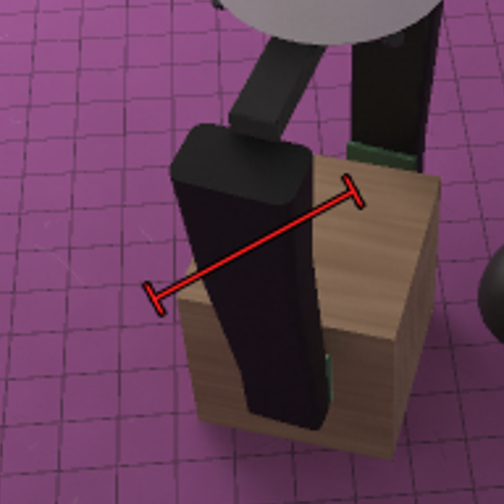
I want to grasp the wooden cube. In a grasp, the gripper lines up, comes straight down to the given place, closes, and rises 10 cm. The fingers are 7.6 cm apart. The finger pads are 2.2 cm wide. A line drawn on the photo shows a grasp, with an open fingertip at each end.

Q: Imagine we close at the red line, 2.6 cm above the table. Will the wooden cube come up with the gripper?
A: No
